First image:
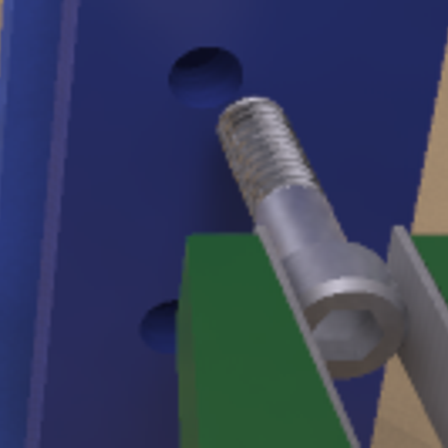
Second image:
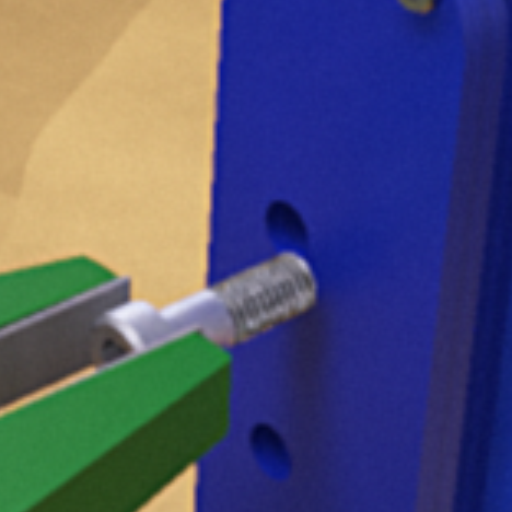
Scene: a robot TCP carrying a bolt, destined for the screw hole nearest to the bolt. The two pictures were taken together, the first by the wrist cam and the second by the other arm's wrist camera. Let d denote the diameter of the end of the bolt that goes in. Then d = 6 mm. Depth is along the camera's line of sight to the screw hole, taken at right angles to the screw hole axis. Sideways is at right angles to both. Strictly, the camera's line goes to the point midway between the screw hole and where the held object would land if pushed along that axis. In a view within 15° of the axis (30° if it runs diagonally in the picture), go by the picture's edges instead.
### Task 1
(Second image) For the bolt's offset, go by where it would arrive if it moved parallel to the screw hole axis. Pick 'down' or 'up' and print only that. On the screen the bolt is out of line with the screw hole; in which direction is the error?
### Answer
down
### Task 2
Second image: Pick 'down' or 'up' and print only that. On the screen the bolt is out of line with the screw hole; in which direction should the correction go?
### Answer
up
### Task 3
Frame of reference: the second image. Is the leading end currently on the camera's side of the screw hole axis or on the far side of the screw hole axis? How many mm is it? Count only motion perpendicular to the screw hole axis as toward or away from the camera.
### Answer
camera's side, 0.5 mm
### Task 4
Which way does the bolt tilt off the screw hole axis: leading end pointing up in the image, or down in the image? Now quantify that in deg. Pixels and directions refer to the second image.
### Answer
up, 1 degree
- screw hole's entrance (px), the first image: x=205, y=77
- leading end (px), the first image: x=250, y=123
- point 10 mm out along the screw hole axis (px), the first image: x=240, y=156
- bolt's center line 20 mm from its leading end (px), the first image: x=332, y=304
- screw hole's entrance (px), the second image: x=286, y=230
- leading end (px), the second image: x=297, y=281
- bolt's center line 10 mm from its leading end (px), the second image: x=221, y=316
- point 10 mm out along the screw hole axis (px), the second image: x=211, y=263
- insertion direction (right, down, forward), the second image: [0.80, -0.24, 0.56]
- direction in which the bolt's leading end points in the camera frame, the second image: [0.79, -0.25, 0.55]
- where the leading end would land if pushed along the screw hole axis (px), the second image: x=310, y=275
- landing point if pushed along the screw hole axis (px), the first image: x=244, y=110
